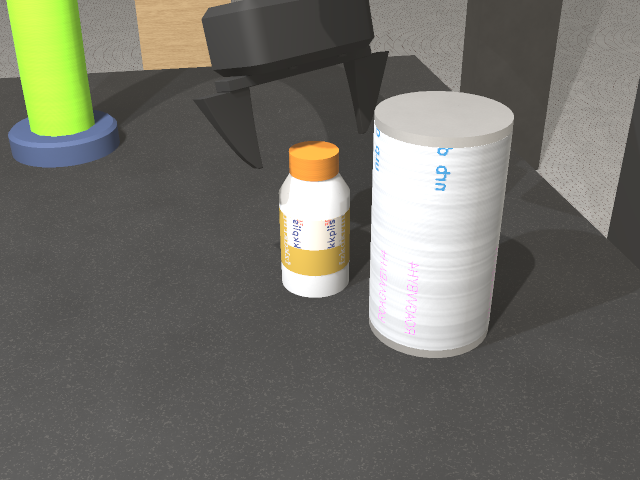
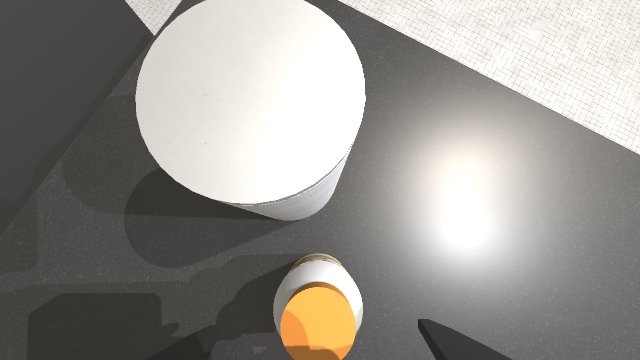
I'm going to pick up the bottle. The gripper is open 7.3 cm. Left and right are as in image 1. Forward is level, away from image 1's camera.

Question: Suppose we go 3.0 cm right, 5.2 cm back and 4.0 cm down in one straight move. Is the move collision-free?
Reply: No.
